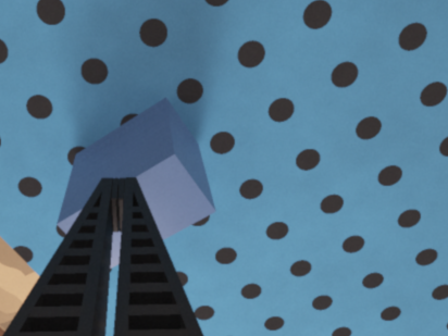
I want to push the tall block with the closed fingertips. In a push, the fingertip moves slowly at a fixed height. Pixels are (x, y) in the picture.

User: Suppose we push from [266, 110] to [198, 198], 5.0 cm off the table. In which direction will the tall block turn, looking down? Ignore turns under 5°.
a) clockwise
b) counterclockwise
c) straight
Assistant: a
